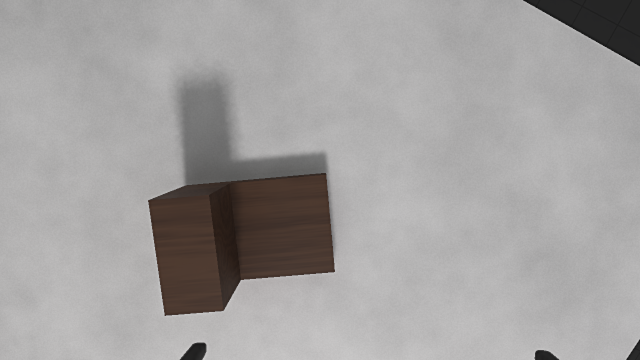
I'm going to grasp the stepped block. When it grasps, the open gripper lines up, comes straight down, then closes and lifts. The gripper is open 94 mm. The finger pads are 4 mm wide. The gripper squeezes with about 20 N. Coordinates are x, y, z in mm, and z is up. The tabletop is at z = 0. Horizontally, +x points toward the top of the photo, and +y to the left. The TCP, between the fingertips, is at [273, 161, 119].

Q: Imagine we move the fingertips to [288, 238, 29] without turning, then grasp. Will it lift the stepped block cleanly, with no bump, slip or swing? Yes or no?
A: Yes
